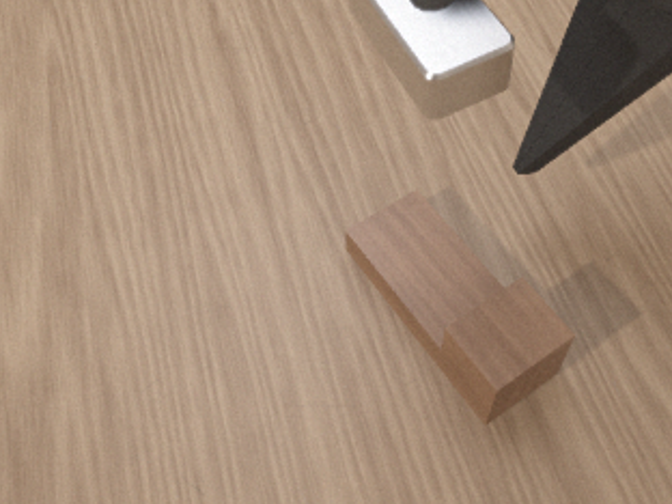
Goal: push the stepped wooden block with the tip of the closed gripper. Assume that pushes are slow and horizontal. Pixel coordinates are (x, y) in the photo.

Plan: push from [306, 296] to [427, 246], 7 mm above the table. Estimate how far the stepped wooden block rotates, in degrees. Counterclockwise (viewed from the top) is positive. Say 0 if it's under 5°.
-36
